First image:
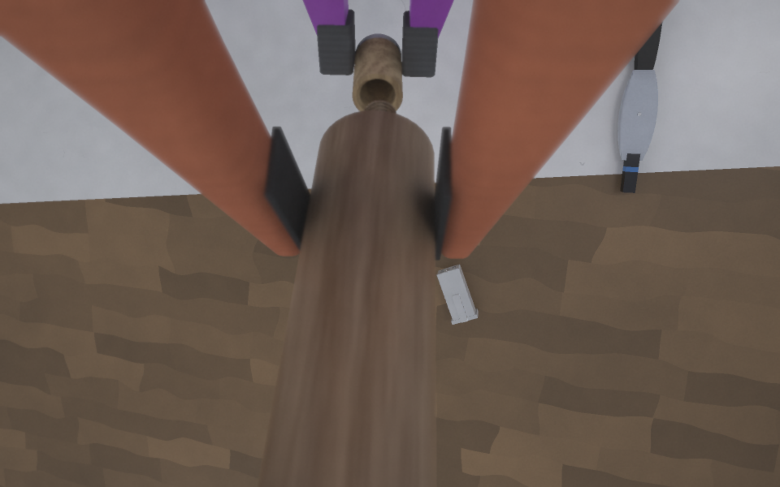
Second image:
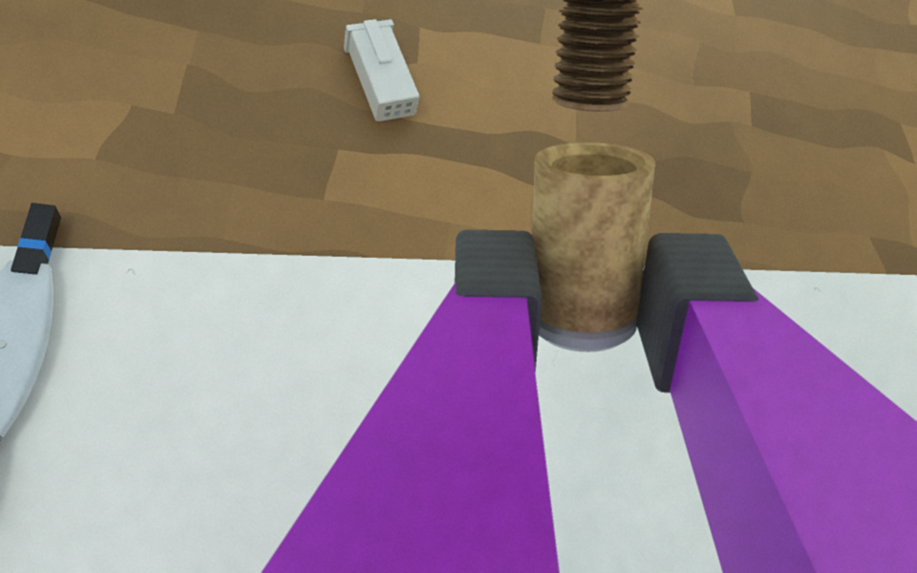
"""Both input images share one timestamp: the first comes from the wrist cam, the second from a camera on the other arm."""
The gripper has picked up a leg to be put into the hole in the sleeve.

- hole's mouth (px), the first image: (377, 96)
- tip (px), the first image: (380, 113)
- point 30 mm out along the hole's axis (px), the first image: (376, 161)
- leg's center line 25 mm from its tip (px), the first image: (375, 170)
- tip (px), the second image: (589, 102)
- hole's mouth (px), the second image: (594, 159)
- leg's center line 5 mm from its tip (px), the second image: (594, 62)
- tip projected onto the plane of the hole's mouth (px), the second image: (586, 156)
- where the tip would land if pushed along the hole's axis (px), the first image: (380, 100)
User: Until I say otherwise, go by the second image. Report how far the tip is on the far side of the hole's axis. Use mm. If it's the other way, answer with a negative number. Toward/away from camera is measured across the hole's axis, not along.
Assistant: 1.1
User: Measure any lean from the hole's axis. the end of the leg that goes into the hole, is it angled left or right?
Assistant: left
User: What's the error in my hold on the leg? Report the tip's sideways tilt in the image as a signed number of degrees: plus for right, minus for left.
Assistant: -2°
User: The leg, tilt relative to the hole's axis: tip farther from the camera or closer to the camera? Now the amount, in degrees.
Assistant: 1 degree closer
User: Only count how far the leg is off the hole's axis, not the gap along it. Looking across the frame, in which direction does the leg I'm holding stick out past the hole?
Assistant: To the left.
